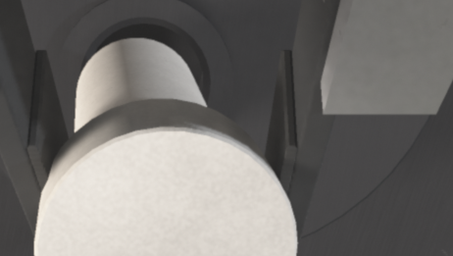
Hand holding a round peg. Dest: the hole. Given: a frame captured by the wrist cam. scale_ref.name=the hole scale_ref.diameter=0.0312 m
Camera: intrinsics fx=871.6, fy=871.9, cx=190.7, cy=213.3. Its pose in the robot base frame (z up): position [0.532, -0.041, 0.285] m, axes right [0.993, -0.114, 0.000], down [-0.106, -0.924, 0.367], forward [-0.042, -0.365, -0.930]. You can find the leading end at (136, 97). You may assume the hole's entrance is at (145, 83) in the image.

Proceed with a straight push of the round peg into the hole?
Not yet. Tilt the round peg's tail end 6° to the left, pivoting on its leading end. Move the round peg 1.5 mm to the right and 0.7 mm toward the top of the picture. Then push it straight in.
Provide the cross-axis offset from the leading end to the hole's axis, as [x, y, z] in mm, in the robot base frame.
[1.6, 0.5, 0.0]
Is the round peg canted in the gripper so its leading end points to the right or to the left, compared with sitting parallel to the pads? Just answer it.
Left
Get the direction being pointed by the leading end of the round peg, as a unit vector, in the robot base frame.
[-0.11, 0.03, -0.99]
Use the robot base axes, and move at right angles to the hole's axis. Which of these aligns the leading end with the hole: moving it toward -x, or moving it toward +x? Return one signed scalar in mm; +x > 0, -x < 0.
+1.6
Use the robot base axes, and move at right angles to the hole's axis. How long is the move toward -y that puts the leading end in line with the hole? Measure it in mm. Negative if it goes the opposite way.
-0.5
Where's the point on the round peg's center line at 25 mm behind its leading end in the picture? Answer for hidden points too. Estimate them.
(142, 126)
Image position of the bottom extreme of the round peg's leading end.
(137, 154)
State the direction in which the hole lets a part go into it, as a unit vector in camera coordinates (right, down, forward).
[0.00, -0.37, 0.93]
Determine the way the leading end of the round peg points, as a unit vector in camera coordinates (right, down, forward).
[-0.11, -0.38, 0.92]
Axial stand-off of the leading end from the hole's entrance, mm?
Unclear from nearly end-on: roughly 0 to 23 mm. A look from the side would help.
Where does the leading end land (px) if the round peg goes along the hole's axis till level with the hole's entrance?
(139, 86)
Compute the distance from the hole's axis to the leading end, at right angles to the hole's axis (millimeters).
1.7
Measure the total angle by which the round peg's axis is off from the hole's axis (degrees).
6
